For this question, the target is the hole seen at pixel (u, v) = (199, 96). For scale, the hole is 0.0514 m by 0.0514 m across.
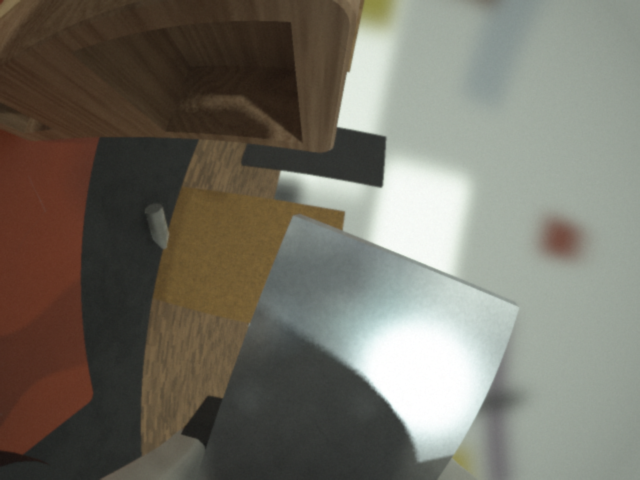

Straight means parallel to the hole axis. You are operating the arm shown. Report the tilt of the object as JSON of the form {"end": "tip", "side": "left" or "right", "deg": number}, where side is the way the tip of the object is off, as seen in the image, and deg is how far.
{"end": "tip", "side": "right", "deg": 12.6}
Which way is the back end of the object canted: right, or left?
It's canted left.
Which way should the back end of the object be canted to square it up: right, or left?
It should be canted right.
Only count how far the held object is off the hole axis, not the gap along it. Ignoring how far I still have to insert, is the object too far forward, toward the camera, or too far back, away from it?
It's too far back.
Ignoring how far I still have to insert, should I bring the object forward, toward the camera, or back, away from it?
I should bring it forward.
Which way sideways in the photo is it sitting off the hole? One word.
right
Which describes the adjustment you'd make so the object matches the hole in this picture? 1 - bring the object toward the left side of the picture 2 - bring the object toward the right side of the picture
1
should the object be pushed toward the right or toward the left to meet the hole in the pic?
toward the left
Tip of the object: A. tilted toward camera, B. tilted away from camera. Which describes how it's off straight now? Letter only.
B
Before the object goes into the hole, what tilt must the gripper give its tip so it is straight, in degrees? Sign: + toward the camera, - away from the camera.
+3.2°
